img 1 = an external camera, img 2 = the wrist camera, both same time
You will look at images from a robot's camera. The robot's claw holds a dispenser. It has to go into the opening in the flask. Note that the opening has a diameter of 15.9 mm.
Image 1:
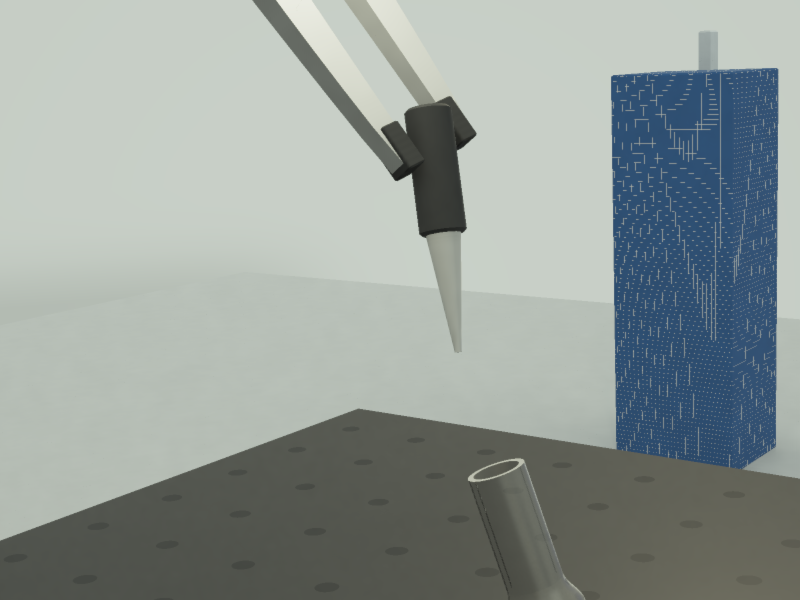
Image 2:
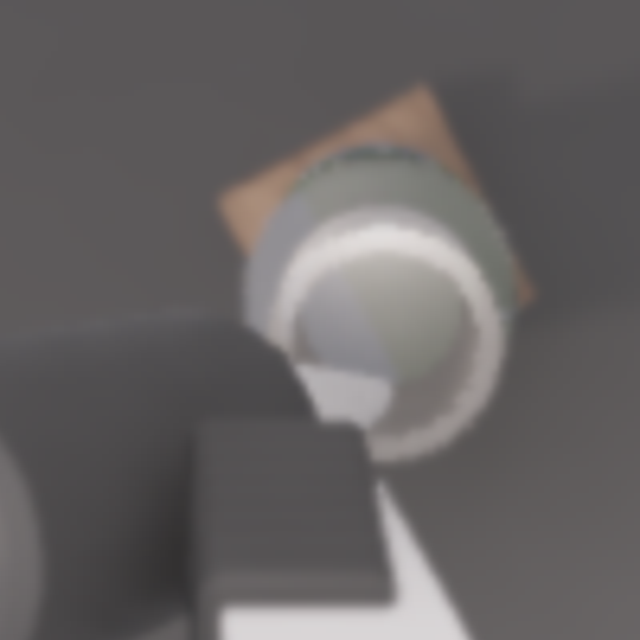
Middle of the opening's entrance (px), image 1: (496, 470)
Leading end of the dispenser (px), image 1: (458, 352)
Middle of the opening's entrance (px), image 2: (384, 344)
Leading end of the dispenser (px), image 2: (375, 394)
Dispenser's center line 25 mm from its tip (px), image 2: (268, 428)
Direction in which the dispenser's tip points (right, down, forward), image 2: [0.35, -0.12, 0.93]
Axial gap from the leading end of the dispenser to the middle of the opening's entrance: 41 mm
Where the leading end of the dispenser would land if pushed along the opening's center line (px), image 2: (373, 339)
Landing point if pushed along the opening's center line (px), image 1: (498, 468)
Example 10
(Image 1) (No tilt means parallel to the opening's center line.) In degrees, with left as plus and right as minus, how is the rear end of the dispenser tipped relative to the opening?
-12°
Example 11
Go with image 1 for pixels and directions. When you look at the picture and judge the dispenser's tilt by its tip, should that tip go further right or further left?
The tip should go further right.
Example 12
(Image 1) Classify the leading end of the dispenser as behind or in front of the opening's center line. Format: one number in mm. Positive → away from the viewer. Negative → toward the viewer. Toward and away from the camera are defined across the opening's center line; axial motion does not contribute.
0
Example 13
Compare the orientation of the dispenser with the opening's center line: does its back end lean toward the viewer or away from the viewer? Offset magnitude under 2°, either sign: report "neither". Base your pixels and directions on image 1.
Away
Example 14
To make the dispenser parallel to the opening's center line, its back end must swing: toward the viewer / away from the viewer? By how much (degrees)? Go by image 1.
10° toward
